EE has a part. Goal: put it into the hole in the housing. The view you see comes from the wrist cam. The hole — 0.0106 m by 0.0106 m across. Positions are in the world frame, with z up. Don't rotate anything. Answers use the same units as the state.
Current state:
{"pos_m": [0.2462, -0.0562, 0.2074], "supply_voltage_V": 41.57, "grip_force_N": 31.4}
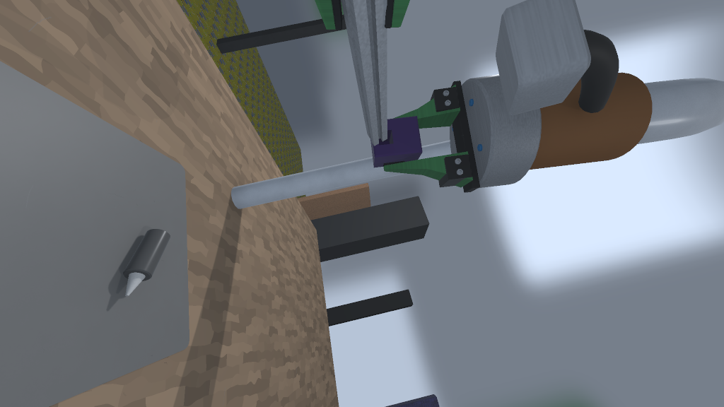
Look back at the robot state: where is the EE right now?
[0.2462, -0.0562, 0.2074]
